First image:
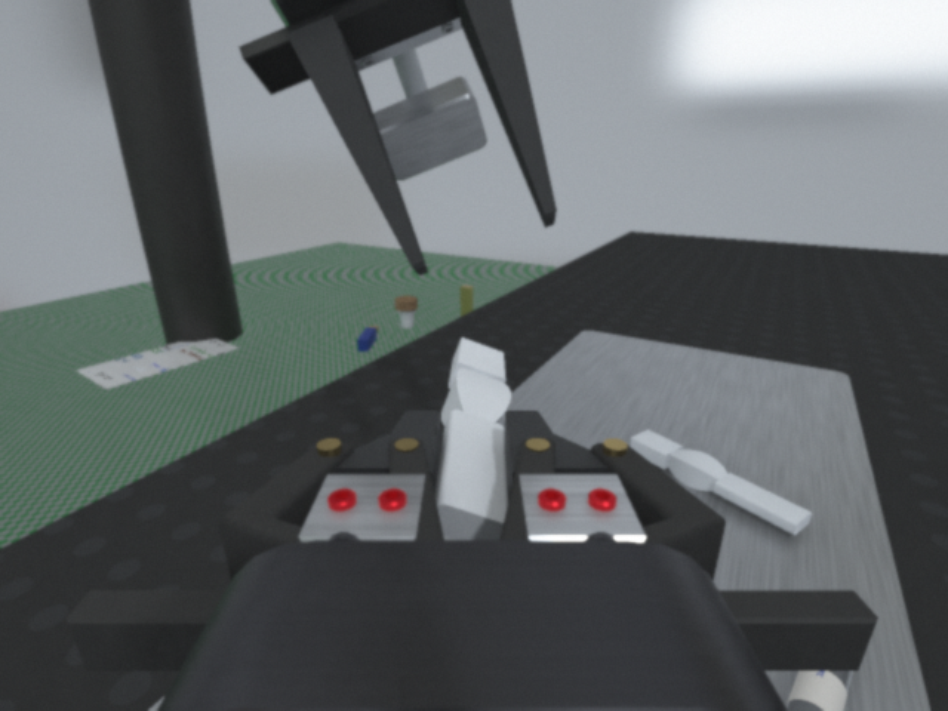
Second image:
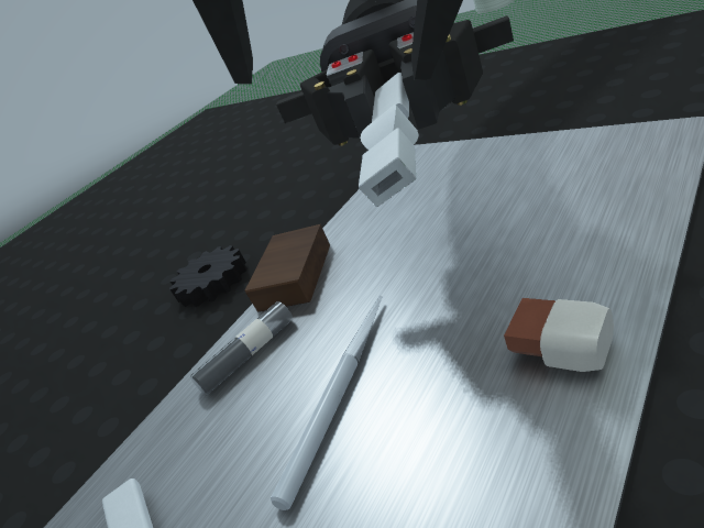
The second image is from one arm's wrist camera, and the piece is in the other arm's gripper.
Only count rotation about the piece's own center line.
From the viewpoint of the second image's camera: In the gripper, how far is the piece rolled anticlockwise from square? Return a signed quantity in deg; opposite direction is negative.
21
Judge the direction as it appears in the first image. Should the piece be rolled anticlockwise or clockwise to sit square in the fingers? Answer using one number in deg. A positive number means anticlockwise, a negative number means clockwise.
21
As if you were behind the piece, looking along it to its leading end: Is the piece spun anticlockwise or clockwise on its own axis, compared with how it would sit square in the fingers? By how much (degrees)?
21° clockwise
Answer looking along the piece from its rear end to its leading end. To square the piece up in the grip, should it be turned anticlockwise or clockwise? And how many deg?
21° anticlockwise
